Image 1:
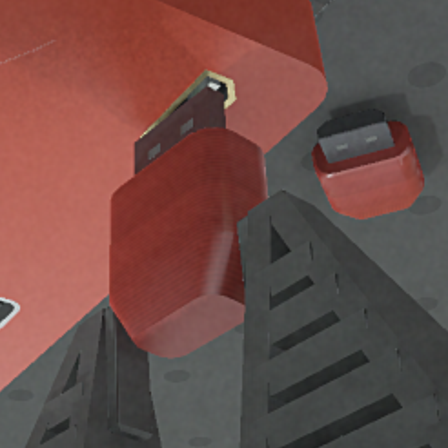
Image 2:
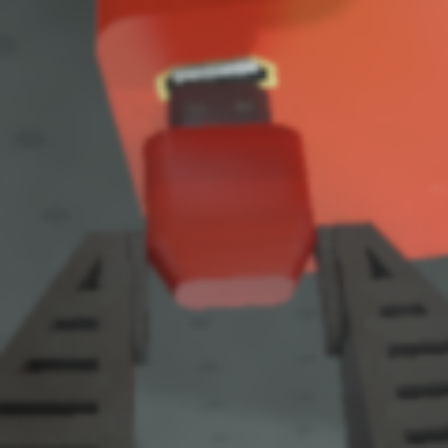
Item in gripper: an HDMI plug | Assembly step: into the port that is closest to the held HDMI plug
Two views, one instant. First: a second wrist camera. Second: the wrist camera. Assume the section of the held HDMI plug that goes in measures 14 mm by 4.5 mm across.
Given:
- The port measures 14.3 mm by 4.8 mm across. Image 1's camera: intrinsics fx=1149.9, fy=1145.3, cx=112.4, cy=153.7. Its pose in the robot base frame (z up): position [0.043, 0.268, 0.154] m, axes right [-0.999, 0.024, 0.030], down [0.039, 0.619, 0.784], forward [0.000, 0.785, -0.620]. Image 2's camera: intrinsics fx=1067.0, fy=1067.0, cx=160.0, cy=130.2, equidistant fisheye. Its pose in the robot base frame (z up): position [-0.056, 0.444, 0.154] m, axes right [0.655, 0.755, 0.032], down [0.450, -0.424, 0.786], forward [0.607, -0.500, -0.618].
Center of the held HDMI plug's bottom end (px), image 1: (183, 120)
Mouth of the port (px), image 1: (190, 114)
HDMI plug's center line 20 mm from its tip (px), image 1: (188, 251)
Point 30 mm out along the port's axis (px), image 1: (210, 319)
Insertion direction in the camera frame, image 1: [-0.03, -0.78, 0.62]
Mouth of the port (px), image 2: (215, 76)
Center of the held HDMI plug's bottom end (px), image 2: (217, 92)
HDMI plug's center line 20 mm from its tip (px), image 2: (228, 219)
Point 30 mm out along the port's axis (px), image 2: (231, 268)
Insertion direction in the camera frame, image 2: [-0.03, -0.79, 0.62]
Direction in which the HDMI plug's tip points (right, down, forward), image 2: [-0.04, -0.81, 0.58]
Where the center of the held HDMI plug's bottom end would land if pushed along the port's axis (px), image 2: (216, 83)
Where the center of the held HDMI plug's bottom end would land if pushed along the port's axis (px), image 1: (182, 110)
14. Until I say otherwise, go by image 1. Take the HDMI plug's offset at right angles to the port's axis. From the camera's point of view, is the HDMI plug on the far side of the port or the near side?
The near side
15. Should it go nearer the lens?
No
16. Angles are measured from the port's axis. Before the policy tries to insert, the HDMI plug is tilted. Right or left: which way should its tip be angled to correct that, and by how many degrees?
Left, 2 degrees
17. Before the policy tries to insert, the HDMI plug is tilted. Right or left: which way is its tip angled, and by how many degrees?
Right, 2 degrees
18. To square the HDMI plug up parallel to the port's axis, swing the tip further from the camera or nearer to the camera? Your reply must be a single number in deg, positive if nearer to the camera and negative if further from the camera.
1
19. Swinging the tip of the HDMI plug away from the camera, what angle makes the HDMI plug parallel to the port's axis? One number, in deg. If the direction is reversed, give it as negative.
-1
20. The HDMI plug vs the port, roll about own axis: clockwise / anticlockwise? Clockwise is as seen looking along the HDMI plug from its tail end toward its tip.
Clockwise
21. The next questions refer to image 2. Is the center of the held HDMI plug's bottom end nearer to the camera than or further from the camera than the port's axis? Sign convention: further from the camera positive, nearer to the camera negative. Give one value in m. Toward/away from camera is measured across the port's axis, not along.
0.001
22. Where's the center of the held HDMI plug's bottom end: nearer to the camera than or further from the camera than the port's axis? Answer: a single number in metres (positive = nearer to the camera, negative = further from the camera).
-0.001
